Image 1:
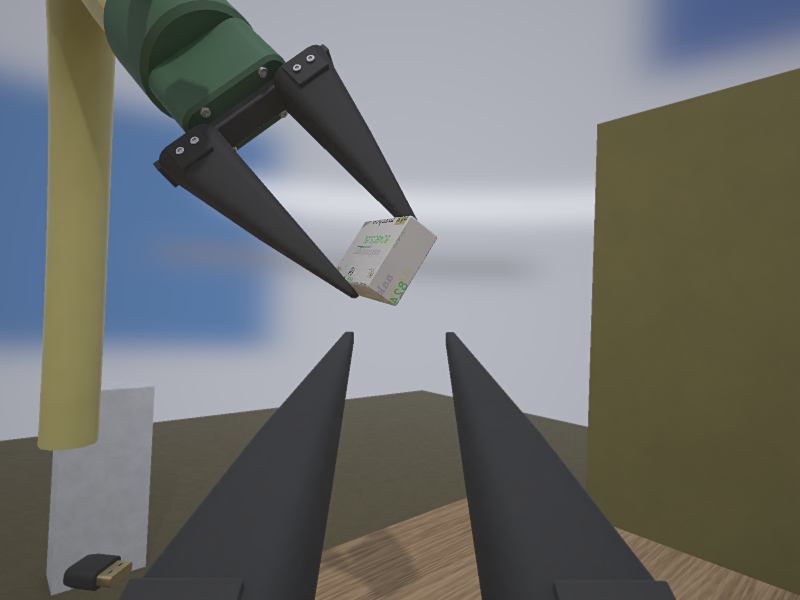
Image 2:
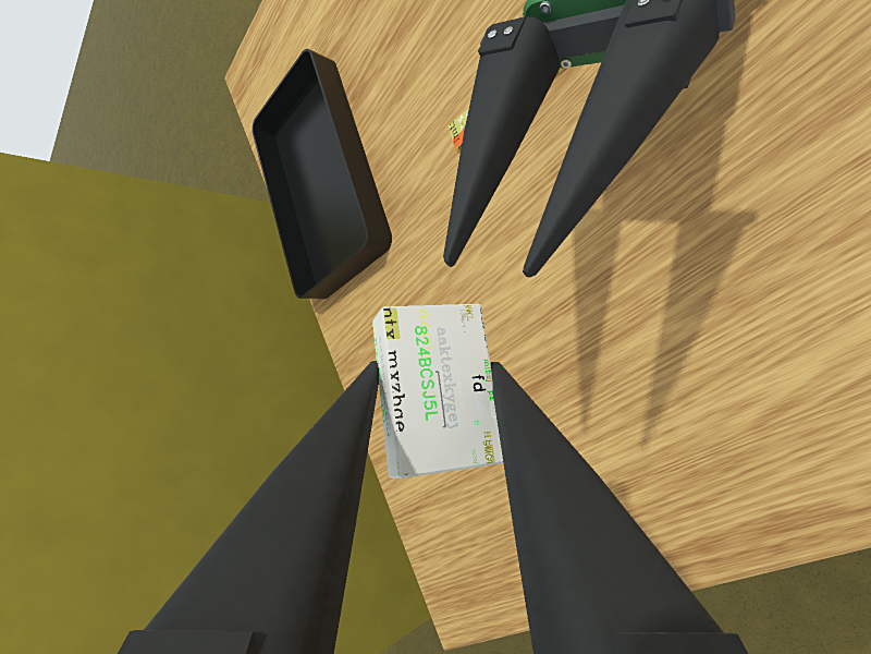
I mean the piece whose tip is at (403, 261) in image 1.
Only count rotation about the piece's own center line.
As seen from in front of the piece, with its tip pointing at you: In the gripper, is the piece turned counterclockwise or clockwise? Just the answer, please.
Counterclockwise
